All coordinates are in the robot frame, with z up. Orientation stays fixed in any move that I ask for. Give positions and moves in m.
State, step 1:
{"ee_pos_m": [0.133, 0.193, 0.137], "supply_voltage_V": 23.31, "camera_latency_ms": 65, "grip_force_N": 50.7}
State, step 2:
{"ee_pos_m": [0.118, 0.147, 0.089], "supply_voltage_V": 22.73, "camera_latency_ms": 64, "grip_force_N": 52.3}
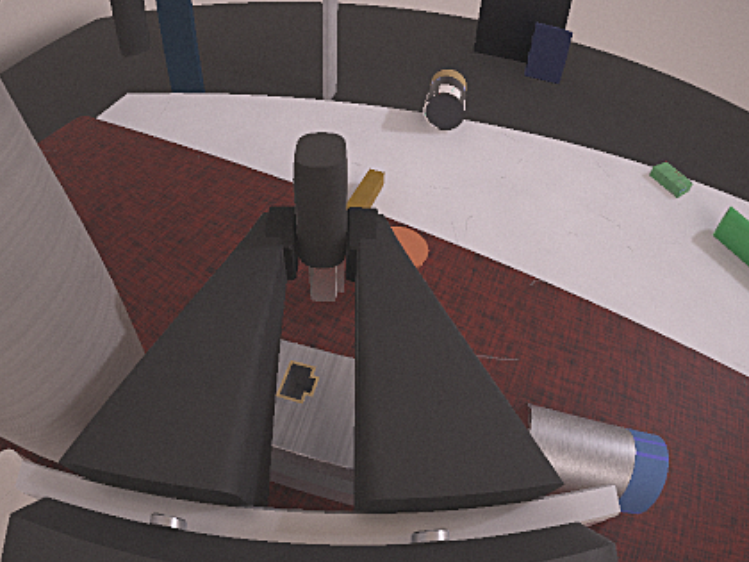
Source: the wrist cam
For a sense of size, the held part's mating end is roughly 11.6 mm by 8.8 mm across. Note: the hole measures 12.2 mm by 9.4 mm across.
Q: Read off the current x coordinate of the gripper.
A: 0.118
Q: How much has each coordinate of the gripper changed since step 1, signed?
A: [-0.015, -0.046, -0.048]
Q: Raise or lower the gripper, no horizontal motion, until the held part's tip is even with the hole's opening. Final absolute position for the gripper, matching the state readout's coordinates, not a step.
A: [0.118, 0.147, 0.056]
